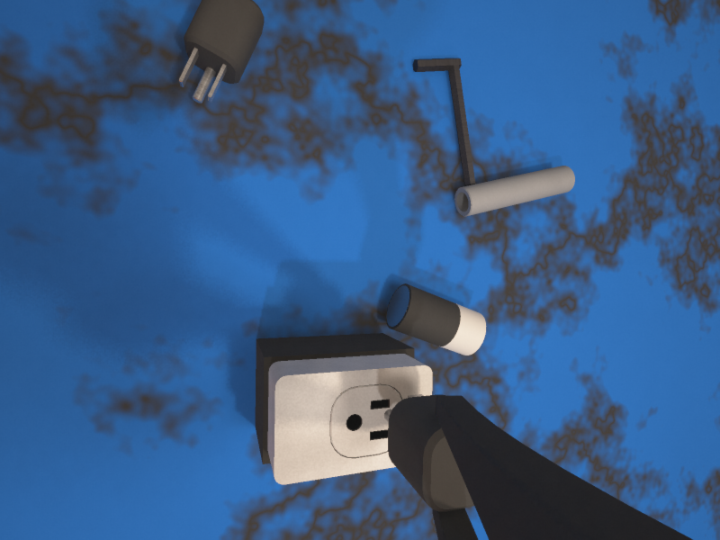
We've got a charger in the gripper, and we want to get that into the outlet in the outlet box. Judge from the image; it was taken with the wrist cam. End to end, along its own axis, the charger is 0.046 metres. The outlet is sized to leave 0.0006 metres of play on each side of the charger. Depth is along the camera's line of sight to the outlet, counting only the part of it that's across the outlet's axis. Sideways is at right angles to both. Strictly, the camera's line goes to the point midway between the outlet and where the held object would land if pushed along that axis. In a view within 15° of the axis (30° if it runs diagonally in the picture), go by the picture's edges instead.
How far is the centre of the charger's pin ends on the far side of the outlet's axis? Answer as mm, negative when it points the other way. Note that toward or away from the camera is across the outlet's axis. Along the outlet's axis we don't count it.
6.7

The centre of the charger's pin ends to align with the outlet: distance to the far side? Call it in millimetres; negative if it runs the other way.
-6.7

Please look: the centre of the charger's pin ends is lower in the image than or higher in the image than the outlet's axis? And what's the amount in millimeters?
11.8 mm higher

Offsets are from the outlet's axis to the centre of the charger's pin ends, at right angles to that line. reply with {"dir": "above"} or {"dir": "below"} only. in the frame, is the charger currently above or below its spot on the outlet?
{"dir": "above"}
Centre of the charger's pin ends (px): (402, 413)
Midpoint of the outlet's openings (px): (368, 420)
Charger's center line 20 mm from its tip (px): (425, 433)
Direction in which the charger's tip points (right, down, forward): [-0.32, -0.03, 0.95]
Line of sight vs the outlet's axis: 30 deg
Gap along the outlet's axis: 4.5 mm
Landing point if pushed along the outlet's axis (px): (398, 409)
